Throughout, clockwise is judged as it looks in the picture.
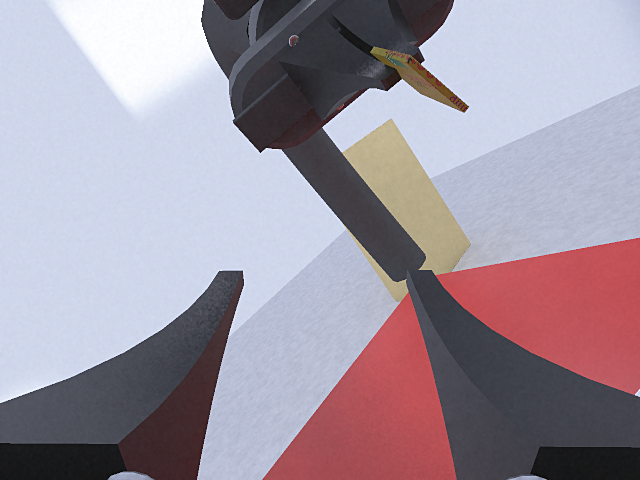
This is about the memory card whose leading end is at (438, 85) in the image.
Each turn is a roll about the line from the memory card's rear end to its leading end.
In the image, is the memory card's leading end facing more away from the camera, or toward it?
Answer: toward
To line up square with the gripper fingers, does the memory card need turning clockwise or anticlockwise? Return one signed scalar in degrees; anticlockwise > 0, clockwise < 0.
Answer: -18
